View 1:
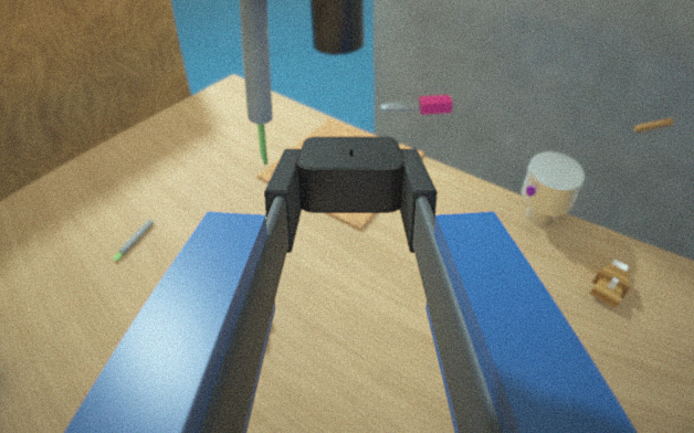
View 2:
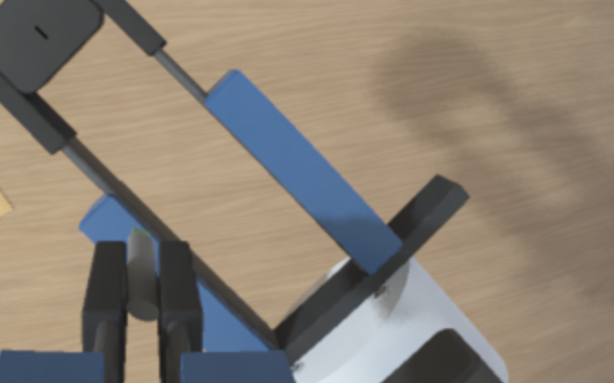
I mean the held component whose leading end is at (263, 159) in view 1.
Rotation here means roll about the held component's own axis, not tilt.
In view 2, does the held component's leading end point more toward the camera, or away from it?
Away
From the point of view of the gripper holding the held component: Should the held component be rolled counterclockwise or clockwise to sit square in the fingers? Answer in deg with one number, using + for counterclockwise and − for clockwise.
23
